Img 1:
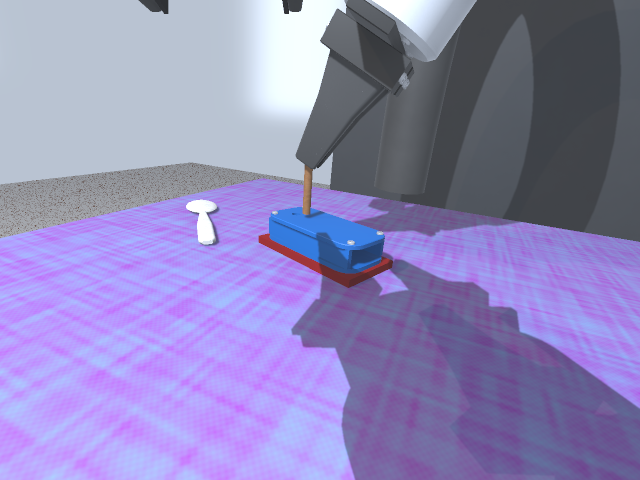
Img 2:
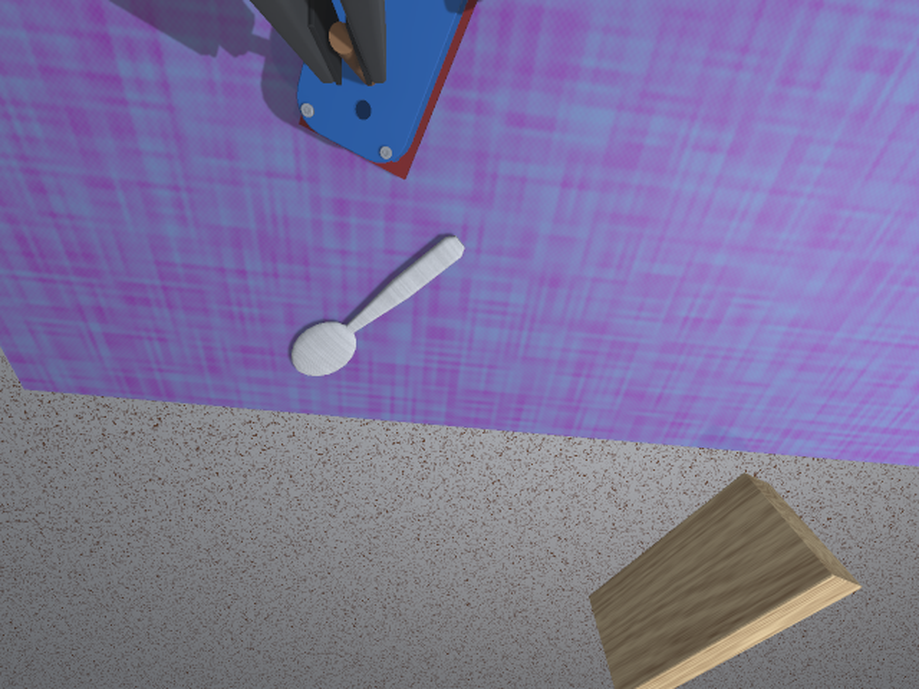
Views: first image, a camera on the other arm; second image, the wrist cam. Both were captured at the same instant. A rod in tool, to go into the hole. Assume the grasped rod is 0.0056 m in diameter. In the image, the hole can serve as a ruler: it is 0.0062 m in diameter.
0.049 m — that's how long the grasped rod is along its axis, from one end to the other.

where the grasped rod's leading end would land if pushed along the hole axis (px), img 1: [306, 217]
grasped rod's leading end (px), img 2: [369, 76]
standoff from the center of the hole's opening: 3.1 mm
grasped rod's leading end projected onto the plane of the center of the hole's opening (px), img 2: [371, 77]
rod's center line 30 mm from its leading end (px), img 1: [308, 171]

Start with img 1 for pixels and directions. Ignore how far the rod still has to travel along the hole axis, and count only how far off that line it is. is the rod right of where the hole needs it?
yes

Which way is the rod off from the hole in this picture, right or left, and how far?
Right, 7.4 mm
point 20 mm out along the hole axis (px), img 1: [297, 186]

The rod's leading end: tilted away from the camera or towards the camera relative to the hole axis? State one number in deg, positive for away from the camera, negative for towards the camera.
+5
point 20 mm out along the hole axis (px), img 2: [347, 105]

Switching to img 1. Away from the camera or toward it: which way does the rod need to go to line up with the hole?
away

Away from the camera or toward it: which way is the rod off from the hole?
toward
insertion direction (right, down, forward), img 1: [-0.08, 0.93, 0.35]
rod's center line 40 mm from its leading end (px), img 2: [349, 47]
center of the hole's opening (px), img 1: [296, 214]
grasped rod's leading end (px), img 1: [306, 213]
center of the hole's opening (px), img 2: [362, 109]

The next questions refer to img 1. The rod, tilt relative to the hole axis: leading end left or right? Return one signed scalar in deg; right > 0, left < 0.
+1

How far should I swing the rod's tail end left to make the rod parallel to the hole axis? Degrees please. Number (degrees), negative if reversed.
-1

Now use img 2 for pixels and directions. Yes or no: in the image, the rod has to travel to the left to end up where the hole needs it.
Yes

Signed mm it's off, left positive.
-4.2 mm

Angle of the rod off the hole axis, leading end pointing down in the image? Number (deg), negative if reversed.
+1
